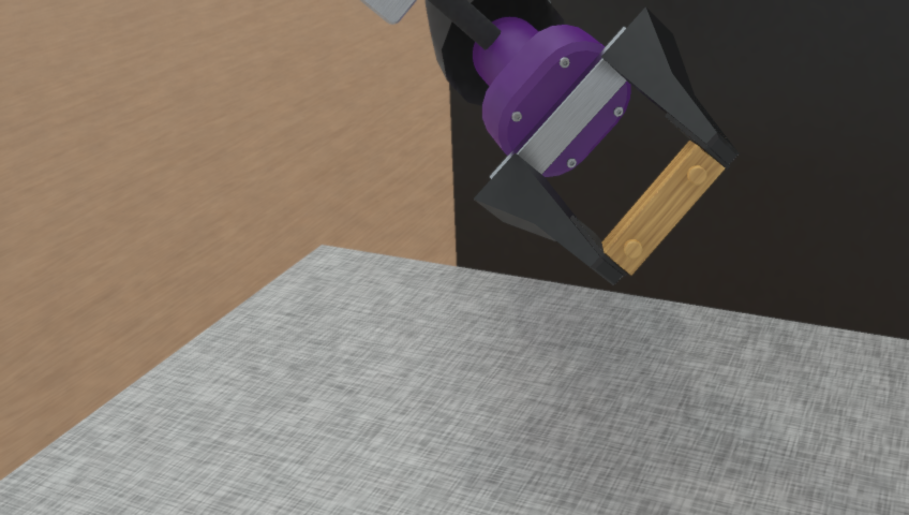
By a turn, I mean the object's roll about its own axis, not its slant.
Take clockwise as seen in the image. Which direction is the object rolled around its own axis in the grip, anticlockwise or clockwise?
anticlockwise
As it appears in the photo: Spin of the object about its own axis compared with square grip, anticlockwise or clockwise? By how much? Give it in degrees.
3° anticlockwise
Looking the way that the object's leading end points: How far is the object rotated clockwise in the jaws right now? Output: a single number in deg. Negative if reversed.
3
